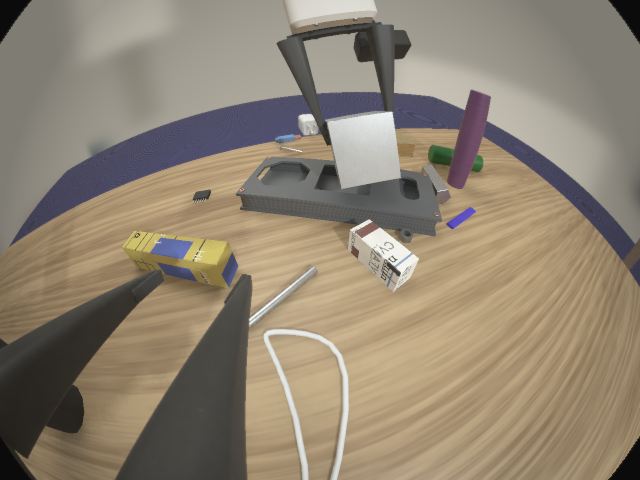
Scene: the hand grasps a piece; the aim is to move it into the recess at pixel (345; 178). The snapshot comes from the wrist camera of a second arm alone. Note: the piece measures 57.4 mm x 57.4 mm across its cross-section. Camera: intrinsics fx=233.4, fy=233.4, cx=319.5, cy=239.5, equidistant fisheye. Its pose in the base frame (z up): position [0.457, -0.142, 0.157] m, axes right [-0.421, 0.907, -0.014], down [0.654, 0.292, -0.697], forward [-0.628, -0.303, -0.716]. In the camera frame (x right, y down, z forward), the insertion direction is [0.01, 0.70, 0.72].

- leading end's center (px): (365, 175)
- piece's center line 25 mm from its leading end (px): (361, 152)
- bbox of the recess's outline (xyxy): [313, 164, 371, 195]
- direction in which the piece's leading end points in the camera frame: [0.22, 0.83, 0.51]
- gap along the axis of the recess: 13.9 mm
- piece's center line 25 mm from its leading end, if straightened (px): (368, 153)
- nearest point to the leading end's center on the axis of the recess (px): (345, 167)
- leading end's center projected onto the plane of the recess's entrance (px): (364, 186)
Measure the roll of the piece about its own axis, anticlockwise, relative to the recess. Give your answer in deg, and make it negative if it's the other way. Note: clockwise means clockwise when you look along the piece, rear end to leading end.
+15
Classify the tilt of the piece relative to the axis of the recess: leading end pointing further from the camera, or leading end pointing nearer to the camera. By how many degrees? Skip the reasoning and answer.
nearer, 12°
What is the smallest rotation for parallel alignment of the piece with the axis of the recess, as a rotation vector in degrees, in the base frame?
[-17, 8, 0]
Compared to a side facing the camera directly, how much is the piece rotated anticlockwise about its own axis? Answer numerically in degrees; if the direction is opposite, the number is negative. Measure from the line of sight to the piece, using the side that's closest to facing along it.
+9
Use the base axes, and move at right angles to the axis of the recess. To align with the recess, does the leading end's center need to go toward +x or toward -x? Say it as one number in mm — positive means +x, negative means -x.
-6.9
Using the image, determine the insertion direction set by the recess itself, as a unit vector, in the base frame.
[0.00, 0.00, -1.00]
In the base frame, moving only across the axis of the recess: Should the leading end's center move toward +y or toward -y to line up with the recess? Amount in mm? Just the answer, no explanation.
-y, 24.9 mm
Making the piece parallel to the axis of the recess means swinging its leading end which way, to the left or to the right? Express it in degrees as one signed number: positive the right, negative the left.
-14
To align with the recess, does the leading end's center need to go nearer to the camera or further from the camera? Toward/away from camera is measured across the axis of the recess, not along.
further
